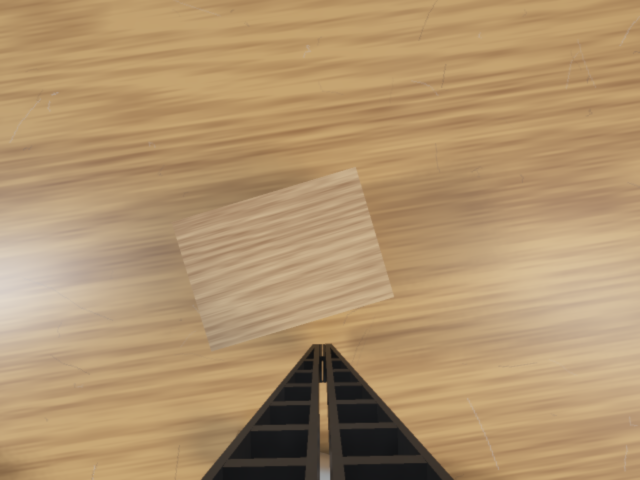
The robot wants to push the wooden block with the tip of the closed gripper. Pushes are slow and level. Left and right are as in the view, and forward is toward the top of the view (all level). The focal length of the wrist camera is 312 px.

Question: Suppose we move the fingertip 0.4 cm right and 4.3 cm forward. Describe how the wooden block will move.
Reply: It slides, and turns counterclockwise by about 15° (seen from above).

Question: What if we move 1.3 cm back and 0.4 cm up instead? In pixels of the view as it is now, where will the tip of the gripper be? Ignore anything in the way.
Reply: (322, 383)

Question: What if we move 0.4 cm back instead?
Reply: (322, 363)

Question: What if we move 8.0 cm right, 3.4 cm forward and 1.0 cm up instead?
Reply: (485, 294)
